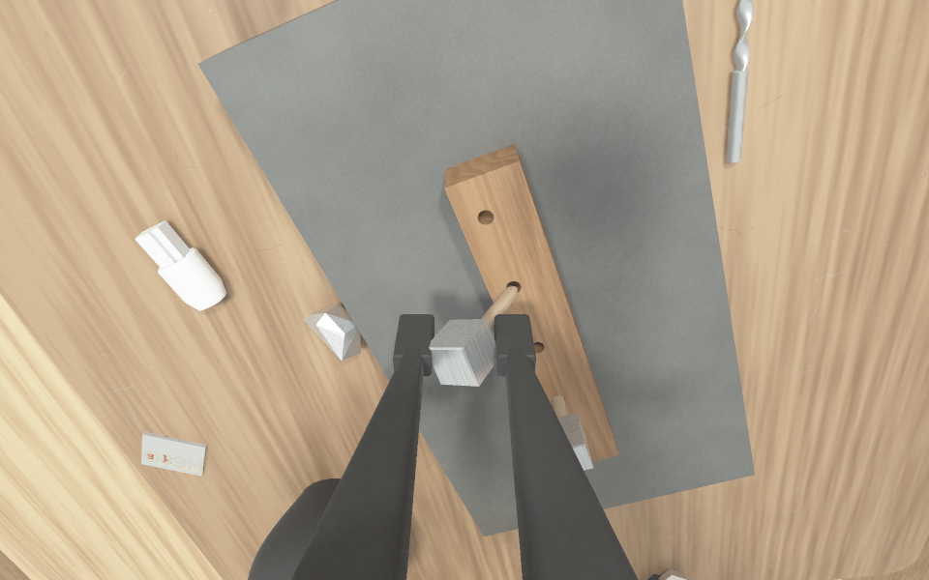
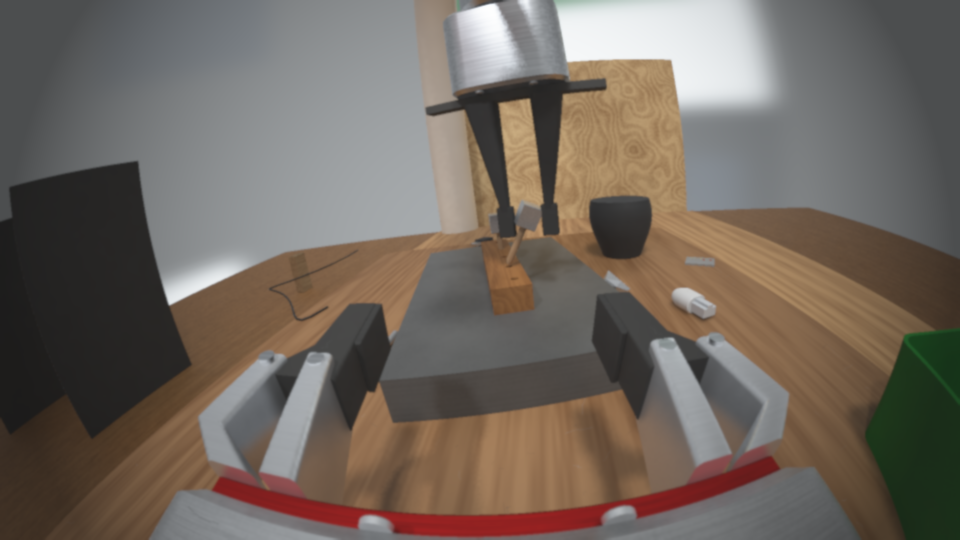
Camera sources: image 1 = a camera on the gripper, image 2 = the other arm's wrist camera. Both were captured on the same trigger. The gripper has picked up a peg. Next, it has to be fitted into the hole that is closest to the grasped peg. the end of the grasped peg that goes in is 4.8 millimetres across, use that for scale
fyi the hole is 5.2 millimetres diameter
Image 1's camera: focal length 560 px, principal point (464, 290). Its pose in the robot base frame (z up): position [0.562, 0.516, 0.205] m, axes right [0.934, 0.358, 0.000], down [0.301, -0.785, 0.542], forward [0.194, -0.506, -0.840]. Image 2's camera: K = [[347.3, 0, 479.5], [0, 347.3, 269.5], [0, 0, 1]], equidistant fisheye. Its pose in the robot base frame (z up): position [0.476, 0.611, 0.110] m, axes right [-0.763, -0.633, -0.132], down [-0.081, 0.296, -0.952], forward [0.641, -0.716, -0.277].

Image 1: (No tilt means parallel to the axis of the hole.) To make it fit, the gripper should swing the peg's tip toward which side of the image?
Left
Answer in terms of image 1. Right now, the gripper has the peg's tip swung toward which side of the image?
Right
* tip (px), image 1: (514, 289)
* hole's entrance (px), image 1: (513, 287)
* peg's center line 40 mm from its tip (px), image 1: (458, 358)
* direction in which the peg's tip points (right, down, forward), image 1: [0.47, -0.50, 0.73]
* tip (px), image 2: (508, 263)
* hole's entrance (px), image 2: (508, 266)
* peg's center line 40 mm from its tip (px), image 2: (530, 210)
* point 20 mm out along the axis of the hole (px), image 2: (505, 238)
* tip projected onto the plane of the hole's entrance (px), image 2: (508, 266)
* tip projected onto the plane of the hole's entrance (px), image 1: (513, 285)
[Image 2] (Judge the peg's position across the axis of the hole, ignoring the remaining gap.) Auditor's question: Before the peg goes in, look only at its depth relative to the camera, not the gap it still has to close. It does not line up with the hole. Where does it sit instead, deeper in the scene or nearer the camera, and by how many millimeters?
Nearer the camera, 0.7 mm
